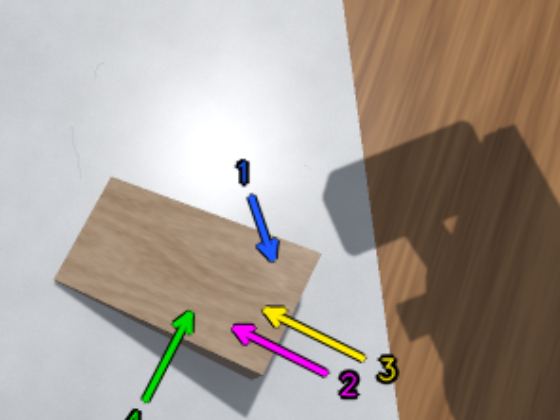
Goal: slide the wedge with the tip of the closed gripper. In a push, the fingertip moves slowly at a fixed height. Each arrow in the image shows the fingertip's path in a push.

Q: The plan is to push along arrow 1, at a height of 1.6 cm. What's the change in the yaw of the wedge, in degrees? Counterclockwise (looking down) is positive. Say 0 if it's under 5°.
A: -20
